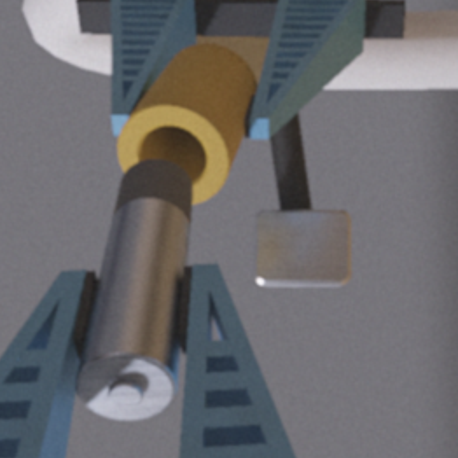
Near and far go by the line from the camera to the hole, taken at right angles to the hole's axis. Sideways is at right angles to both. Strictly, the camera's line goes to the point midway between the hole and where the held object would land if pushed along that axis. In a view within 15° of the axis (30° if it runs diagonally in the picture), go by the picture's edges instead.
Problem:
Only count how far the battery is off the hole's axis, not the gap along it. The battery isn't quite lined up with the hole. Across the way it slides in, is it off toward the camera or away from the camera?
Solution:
toward
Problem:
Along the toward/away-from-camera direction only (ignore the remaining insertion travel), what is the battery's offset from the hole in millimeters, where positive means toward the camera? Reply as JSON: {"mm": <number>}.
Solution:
{"mm": 2}
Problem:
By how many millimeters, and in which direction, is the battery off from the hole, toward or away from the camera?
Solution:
2 mm toward the camera
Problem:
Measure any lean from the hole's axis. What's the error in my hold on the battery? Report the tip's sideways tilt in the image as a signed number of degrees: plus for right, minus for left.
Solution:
-11°
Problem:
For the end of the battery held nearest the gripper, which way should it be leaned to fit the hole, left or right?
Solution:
left
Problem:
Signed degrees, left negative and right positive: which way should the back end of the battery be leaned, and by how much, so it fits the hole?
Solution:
-11°
